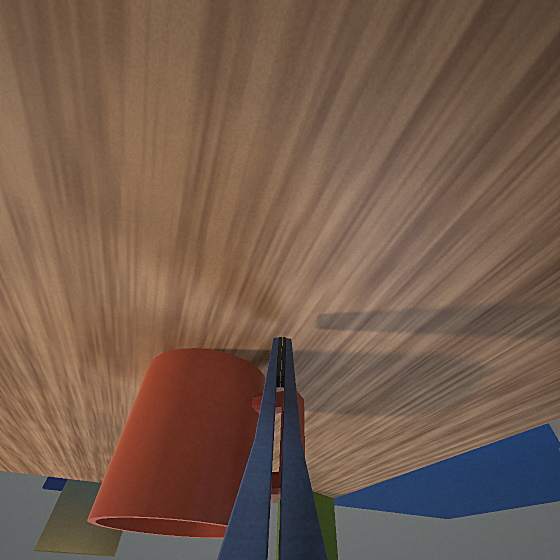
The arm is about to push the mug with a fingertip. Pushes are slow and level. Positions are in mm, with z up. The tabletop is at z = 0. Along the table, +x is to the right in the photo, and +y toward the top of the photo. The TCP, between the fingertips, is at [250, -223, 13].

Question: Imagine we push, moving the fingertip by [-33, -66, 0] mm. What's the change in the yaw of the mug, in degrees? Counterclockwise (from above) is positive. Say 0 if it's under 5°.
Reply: -17

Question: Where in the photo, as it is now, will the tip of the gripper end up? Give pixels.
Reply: [231, 398]

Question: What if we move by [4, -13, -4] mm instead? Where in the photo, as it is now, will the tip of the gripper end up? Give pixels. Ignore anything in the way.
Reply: [290, 351]

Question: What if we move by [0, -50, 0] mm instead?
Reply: [281, 389]
